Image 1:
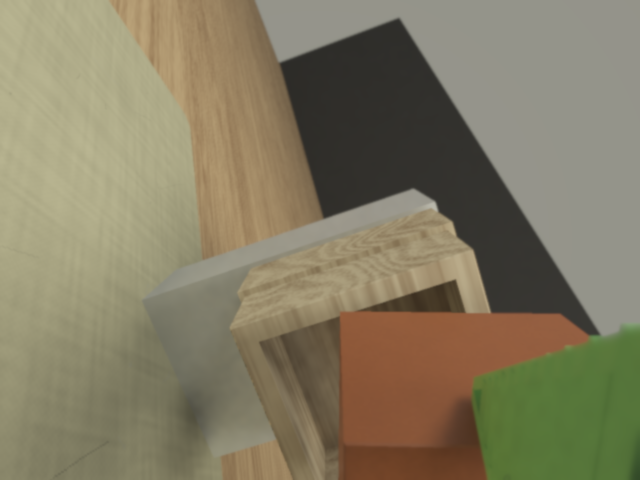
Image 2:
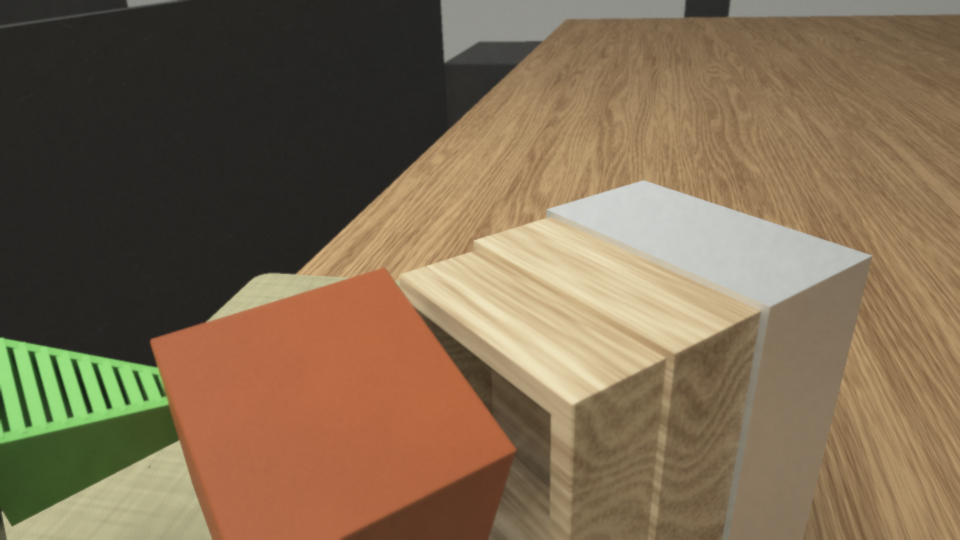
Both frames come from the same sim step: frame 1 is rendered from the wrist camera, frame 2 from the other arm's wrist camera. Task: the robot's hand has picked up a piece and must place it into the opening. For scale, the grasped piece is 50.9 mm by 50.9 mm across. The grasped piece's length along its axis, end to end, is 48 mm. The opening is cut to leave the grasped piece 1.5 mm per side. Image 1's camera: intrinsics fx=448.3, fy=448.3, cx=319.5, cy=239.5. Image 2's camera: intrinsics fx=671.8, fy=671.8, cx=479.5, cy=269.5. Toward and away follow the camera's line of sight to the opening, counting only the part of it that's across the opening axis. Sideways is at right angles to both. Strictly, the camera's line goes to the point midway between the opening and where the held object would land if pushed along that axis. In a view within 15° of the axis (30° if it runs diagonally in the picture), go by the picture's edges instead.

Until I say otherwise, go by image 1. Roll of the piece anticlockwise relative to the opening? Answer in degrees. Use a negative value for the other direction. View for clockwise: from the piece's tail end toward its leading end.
-19
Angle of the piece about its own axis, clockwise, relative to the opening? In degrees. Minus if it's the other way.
19
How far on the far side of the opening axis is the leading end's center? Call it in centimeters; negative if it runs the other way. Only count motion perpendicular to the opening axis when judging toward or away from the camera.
-0.01
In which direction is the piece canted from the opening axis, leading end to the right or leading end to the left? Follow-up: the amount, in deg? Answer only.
Right, 1 degree
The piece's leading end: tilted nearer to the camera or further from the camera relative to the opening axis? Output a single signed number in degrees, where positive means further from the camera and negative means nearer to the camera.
1
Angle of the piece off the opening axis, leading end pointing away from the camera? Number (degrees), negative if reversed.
1
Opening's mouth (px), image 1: [386, 398]
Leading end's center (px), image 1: [442, 410]
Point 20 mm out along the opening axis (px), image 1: [397, 448]
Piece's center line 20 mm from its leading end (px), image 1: [465, 467]
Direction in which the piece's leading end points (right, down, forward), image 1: [0.03, -0.21, 0.98]
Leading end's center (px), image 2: [432, 422]
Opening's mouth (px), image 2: [476, 447]
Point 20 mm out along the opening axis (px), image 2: [402, 484]
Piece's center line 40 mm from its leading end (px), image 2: [252, 503]
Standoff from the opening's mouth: 1.13 cm
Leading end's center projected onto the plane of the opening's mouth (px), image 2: [474, 403]
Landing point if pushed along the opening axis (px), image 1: [432, 385]
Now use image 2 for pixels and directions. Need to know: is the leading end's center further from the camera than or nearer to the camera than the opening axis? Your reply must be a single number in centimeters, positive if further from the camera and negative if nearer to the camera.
-0.90
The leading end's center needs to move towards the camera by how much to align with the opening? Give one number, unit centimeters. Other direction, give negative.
-0.90
